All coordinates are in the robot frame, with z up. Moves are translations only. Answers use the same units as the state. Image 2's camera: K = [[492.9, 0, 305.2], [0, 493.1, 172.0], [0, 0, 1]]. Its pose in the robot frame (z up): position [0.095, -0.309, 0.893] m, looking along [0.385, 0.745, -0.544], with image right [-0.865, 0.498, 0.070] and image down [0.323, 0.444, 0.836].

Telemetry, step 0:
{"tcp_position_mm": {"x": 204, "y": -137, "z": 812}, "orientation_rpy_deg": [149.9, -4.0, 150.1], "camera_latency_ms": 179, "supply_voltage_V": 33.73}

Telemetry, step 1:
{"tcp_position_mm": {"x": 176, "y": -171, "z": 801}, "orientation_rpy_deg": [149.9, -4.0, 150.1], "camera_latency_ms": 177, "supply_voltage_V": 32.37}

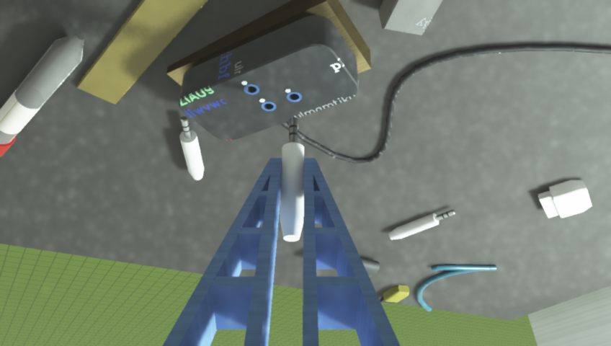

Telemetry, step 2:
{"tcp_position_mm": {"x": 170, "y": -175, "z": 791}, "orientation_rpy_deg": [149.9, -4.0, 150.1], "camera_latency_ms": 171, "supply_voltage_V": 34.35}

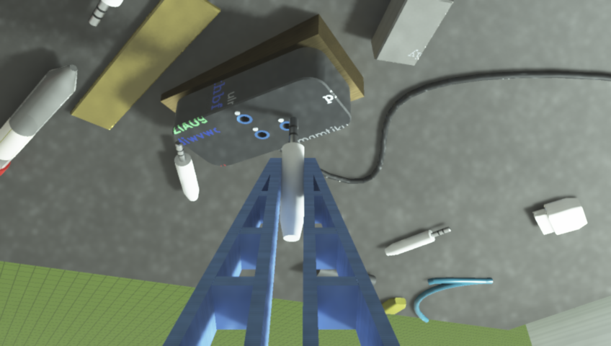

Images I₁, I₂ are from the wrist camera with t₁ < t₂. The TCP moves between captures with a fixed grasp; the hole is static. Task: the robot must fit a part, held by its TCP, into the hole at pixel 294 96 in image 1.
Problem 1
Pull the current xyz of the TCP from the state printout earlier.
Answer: {"x": 170, "y": -175, "z": 791}
